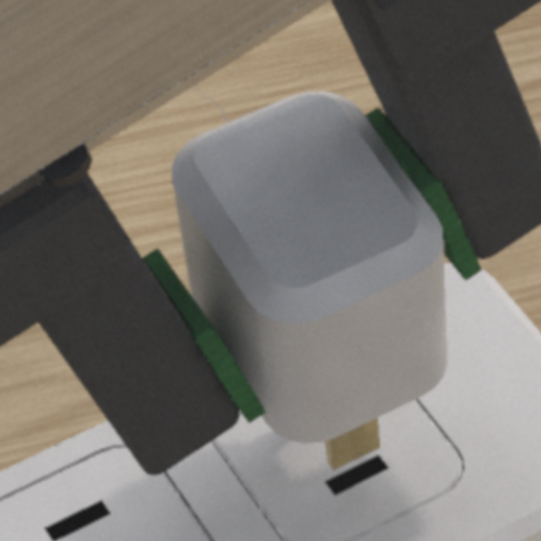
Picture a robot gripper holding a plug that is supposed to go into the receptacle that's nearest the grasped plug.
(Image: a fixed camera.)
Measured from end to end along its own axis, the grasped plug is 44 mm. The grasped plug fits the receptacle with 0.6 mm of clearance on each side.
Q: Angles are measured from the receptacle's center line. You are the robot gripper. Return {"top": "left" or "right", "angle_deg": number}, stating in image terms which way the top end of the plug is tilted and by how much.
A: {"top": "right", "angle_deg": 2}

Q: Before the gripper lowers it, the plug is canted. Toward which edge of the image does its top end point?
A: Right

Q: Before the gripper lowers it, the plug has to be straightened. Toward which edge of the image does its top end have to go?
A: Left

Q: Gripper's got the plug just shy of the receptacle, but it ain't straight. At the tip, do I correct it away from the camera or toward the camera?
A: Toward

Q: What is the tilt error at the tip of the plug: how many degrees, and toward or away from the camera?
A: 8° away from the camera
